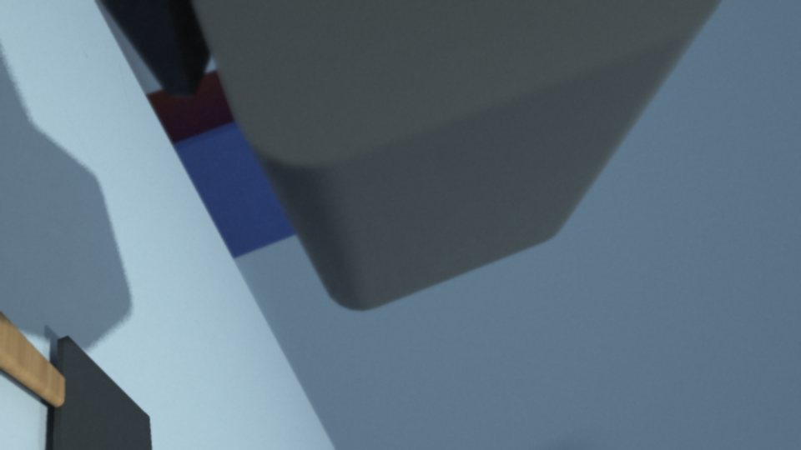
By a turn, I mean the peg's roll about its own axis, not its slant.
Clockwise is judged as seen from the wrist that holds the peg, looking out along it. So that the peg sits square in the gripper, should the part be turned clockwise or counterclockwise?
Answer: clockwise
